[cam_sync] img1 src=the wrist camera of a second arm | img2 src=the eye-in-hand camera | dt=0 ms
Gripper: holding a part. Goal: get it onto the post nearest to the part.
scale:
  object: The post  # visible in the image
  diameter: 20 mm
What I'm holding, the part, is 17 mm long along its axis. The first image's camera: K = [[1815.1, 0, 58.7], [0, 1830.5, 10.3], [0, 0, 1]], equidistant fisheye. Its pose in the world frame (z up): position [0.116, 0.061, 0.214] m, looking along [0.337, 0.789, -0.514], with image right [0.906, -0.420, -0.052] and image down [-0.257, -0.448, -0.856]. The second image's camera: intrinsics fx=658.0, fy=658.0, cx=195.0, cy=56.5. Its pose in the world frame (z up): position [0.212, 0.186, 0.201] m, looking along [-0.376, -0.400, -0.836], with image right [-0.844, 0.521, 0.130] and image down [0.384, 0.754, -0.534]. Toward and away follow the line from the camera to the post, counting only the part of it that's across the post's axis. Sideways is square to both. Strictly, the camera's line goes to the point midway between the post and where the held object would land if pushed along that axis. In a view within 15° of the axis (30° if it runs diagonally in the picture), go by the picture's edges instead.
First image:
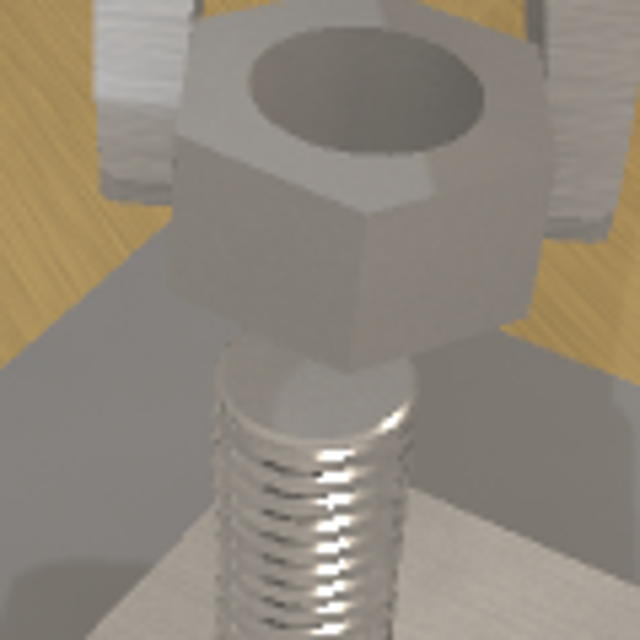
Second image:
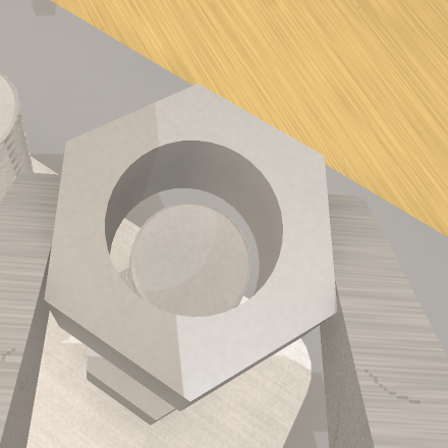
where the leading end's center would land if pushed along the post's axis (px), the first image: [344, 348]
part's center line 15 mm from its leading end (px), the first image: [364, 106]
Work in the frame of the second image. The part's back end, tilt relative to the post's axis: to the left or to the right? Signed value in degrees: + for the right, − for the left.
-2
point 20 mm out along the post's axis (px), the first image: [325, 203]
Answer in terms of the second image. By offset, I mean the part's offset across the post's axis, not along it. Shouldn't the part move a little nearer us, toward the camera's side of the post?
No
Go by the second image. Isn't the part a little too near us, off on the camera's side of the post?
Yes
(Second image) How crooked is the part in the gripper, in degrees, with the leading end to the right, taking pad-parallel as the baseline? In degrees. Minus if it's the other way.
0
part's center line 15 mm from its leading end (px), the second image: [193, 227]
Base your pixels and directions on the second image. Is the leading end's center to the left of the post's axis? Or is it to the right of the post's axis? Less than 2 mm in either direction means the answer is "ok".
ok
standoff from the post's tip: 12.7 mm
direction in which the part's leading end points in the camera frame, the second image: [-0.08, 0.52, 0.85]
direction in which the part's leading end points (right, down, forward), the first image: [0.00, 0.86, 0.50]
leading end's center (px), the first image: [349, 244]
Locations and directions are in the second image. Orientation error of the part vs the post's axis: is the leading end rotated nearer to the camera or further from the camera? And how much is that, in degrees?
further, 2 degrees
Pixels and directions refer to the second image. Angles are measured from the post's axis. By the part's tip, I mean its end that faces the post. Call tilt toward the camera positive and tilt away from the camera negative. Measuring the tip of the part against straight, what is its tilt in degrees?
-2°
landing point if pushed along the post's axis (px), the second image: [175, 282]
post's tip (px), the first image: [317, 372]
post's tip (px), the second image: [191, 259]
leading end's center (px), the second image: [184, 260]
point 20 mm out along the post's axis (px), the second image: [210, 218]
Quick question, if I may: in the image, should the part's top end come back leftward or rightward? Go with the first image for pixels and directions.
It should come back 3° leftward.
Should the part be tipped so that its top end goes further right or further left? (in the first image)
left
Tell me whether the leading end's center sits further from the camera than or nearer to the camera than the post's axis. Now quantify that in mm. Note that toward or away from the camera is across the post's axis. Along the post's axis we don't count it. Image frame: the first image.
further, 3.7 mm
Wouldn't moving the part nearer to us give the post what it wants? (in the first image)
Yes
